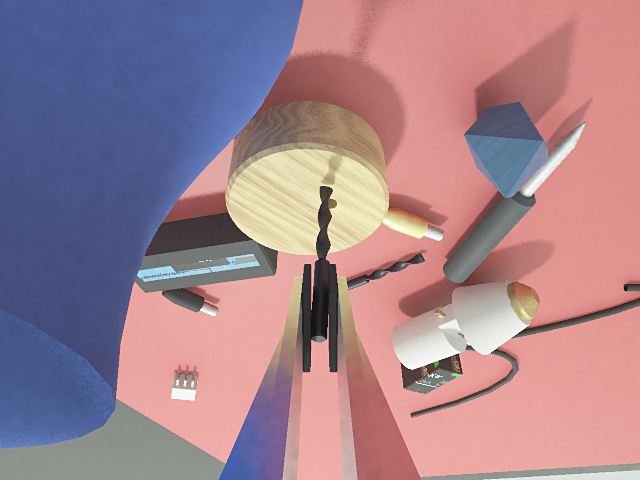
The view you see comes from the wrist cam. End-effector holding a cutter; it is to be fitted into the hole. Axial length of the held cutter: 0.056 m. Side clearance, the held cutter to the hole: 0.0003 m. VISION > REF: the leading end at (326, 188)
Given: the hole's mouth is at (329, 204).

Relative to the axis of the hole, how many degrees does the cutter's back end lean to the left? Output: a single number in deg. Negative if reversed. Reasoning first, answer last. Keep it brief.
Leading end at (326, 188)
50 mm back along its center line: (319, 319)
If it were straight, that would be at (327, 319)
The difference has a component of 7.9 px to the left
At about 3.67 px/mm, that's 7.9 / 3.67 = 2.2 mm
Its back end leans asin(2.2 / 50) = 3° that way, so its leading end points to the right
So: 3
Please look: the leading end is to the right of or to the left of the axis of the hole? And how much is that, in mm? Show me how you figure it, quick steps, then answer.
Leading end at (326, 188), hole at (329, 204)
Gap along the axis ≈ 1.5 mm
Pushed straight in, it lands at (326, 185)
Its miss has a component of 3.4 px to the left
Scale that way ≈ 2.89 px/mm
Offset = 3.4 / 2.89 = 1.2 mm
So: left, 1.2 mm
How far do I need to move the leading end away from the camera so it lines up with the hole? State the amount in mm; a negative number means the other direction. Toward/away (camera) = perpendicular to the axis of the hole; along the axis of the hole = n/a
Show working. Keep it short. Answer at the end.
Leading end at (326, 188), hole at (329, 204)
Gap along the axis ≈ 1.5 mm
Pushed straight in, it lands at (326, 185)
Its miss has a component of 18.8 px nearer to the camera
Scale that way ≈ 2.01 px/mm
Offset = 18.8 / 2.01 = 9.4 mm
So: 9.4
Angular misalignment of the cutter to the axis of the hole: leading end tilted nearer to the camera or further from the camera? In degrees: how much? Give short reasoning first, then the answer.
If it were straight, the cutter would be seen about 45° from end-on
It's seen about 45° from end-on
Its back end leans 45 - 45 = 0°
So: 0 degrees
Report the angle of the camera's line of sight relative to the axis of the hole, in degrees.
47 degrees
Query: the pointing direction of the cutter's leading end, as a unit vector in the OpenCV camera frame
[0.04, -0.78, 0.62]
